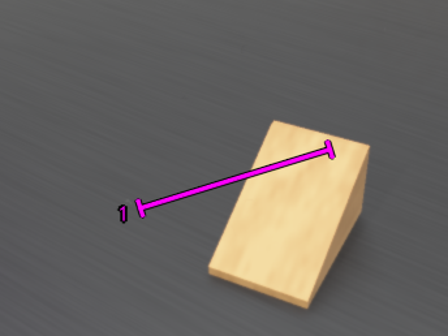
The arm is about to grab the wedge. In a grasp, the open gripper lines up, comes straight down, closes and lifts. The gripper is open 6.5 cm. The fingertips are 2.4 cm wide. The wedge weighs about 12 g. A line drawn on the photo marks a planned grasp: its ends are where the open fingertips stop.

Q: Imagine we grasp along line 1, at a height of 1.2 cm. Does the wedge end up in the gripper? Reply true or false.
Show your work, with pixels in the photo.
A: Open fingertips: (140, 208) and (329, 149)
Way in: clear.
The fingers overlap it by 1.4 cm from their tips.
They meet a corner or a slope.
That's too steep for friction to hold.
Answer: false
